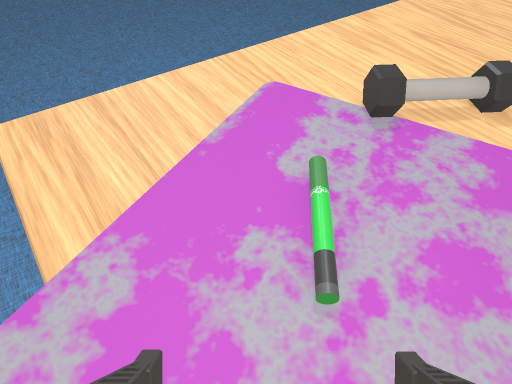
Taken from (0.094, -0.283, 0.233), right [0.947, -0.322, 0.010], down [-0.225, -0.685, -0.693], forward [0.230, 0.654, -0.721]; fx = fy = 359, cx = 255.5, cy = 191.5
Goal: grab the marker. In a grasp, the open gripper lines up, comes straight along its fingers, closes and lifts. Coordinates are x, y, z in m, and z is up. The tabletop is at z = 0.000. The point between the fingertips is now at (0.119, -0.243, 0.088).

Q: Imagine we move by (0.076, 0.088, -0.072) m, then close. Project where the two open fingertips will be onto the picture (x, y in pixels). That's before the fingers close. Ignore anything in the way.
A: (266, 245) and (385, 246)

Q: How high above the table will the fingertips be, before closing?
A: 0.016 m

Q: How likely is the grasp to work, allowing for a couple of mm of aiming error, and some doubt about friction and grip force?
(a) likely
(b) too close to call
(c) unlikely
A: b

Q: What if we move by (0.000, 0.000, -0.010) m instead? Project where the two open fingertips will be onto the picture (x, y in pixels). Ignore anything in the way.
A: (167, 376) and (387, 377)

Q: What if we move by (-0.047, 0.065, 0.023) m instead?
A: (17, 232) and (226, 234)
